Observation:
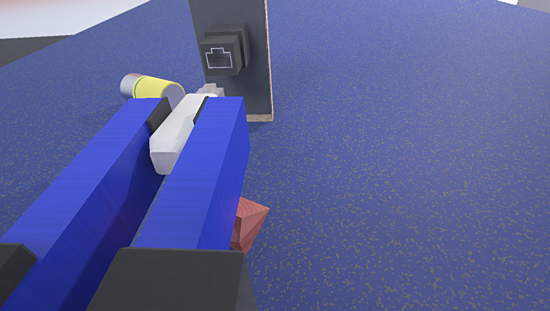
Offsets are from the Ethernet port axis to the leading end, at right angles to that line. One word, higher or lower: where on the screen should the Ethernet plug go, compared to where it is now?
higher
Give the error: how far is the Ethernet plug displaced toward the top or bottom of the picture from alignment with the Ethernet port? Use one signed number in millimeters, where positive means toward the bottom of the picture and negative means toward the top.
+8.7 mm
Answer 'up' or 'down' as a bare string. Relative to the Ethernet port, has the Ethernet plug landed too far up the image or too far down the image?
down
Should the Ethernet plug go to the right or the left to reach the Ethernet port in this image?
The left
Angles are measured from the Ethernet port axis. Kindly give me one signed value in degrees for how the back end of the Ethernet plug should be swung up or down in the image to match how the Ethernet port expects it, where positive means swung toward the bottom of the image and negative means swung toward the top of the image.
+2°
